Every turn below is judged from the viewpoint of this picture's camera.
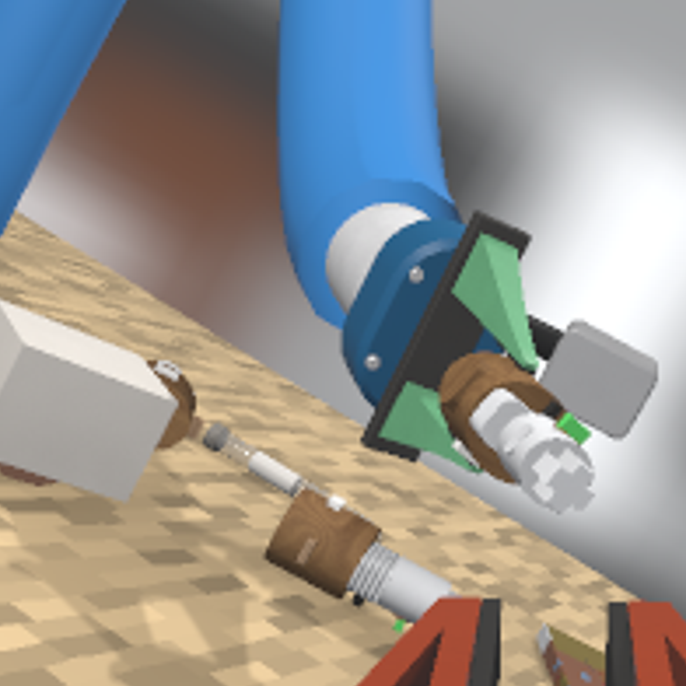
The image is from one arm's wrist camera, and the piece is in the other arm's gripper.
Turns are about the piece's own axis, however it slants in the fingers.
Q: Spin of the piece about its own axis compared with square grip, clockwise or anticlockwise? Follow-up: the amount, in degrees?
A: 17.1° clockwise
